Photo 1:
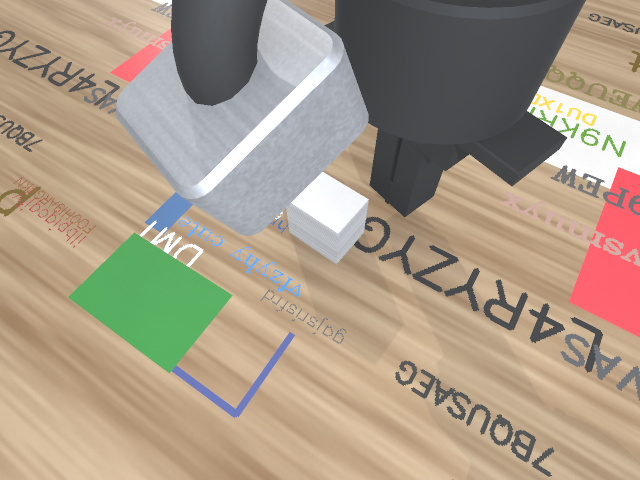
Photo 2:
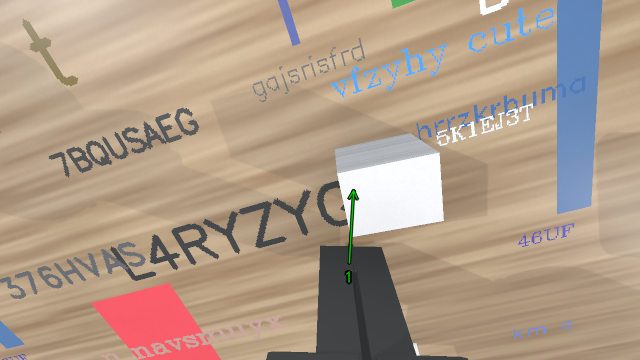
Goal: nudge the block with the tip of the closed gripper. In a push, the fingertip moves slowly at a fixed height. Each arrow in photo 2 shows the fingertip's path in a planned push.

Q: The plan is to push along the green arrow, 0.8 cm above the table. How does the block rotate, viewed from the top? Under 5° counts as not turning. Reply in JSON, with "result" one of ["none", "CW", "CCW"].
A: {"result": "CW"}
